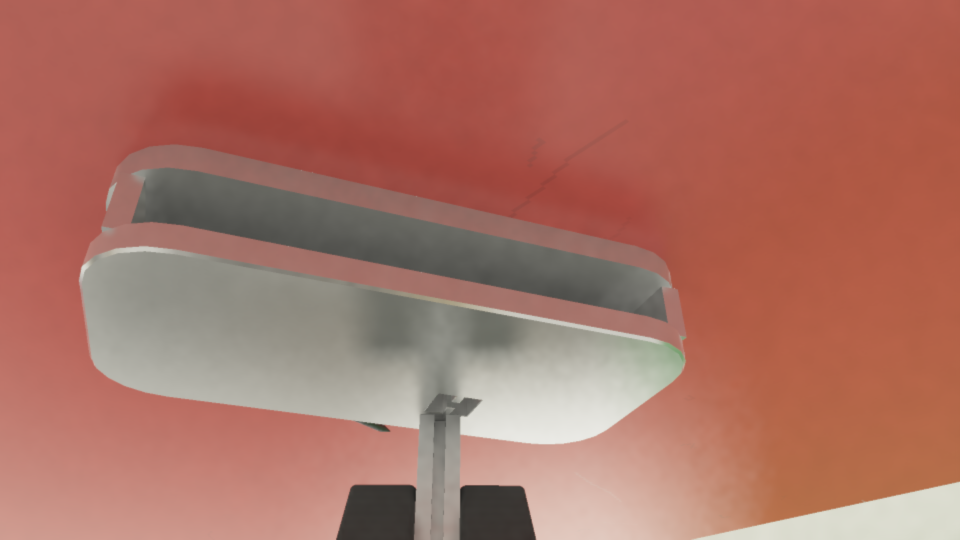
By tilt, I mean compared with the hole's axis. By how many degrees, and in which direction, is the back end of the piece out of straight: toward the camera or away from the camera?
2.4°, toward the camera

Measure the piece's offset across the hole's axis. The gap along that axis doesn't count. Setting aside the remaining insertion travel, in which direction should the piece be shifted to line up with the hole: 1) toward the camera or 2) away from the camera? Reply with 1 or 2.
1

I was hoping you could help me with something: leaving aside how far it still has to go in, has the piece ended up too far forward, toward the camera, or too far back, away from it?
back

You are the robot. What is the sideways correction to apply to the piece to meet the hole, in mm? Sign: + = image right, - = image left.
+2 mm

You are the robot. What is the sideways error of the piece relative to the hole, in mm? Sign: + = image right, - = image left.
-2 mm

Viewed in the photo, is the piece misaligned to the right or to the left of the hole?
Left

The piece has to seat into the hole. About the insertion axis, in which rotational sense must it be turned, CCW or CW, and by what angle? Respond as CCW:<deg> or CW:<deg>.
CW:17.5

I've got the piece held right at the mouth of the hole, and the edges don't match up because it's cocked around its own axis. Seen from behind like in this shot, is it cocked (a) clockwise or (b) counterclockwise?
b
